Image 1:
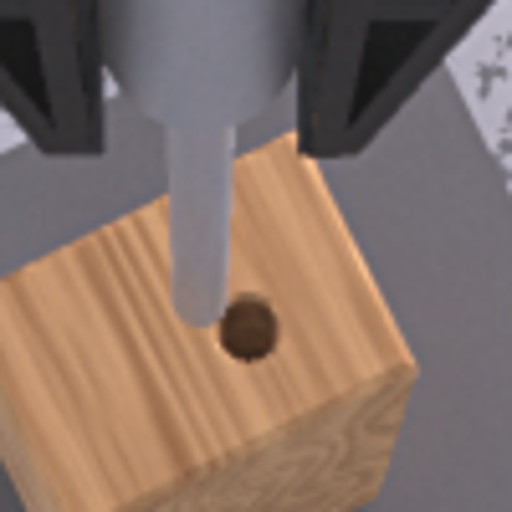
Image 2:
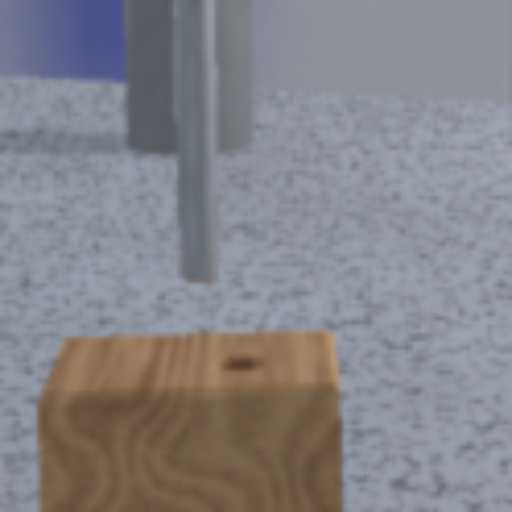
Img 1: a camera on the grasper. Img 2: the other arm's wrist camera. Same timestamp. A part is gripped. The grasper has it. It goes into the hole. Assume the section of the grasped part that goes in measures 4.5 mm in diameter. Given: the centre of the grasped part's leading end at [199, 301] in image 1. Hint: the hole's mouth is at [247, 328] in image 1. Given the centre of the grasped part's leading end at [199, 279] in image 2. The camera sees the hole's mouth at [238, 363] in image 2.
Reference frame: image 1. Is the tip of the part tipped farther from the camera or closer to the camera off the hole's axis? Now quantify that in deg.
0°

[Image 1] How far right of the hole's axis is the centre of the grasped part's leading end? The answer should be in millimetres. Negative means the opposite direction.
-4

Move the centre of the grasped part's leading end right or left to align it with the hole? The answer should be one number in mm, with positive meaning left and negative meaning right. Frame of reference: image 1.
-4

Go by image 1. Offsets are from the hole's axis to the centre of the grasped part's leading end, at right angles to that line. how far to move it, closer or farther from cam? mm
farther, 2 mm

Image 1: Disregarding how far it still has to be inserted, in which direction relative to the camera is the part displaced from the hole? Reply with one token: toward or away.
toward

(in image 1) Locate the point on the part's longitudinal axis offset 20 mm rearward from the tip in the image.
[200, 194]

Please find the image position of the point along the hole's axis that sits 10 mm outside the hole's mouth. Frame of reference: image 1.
[251, 283]

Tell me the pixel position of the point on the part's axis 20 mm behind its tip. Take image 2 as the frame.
[196, 106]

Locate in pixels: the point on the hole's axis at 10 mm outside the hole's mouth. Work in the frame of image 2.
[236, 278]

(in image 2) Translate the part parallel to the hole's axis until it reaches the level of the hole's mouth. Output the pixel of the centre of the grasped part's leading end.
[200, 362]

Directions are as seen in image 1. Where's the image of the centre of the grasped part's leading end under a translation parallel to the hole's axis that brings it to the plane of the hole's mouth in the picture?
[199, 345]
